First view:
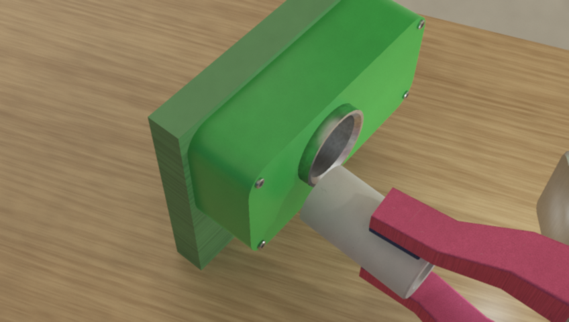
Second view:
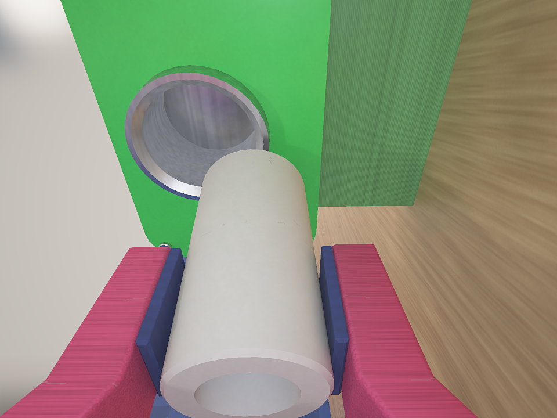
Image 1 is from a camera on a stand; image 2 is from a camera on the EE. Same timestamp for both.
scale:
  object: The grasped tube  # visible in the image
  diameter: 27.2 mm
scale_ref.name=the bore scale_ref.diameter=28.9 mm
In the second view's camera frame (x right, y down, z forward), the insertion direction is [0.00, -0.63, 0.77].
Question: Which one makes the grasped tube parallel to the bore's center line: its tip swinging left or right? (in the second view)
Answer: right

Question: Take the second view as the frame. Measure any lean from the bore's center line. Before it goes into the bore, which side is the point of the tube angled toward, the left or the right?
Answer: It's angled toward the left.

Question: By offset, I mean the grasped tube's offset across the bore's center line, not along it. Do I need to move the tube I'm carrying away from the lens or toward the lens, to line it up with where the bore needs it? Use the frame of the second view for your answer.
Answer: I need to move it toward the lens.

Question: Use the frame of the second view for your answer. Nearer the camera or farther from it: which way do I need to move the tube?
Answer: Nearer the camera.

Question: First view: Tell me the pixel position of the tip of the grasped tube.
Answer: (321, 193)

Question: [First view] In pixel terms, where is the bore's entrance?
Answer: (336, 149)

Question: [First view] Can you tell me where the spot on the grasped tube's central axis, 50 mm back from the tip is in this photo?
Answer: (423, 269)

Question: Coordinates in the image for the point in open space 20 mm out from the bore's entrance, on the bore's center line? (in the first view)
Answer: (377, 176)

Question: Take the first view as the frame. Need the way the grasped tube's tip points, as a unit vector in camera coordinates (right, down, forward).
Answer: [-0.75, -0.56, 0.34]

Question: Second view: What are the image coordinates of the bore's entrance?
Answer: (198, 145)

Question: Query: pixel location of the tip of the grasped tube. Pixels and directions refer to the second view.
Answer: (253, 193)

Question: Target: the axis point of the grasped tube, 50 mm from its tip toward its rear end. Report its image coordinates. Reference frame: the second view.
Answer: (248, 388)

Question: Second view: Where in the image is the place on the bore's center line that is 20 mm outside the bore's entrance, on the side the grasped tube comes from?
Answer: (180, 192)

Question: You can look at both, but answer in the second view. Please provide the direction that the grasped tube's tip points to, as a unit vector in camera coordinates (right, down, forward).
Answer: [-0.04, -0.65, 0.76]

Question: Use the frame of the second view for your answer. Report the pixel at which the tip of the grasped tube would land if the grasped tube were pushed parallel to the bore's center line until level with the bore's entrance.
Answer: (254, 185)

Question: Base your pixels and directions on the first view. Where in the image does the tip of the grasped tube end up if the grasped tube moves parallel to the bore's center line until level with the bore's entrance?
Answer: (314, 188)
